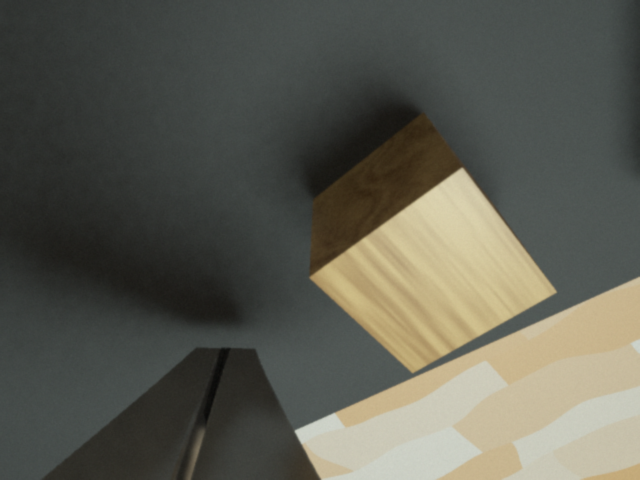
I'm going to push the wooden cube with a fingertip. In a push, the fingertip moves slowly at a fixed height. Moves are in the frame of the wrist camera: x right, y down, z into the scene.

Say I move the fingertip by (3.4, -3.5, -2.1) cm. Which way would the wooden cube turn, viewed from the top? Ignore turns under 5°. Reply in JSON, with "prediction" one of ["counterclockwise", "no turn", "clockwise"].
{"prediction": "clockwise"}

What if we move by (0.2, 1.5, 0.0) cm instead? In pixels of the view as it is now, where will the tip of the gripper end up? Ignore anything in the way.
(233, 408)
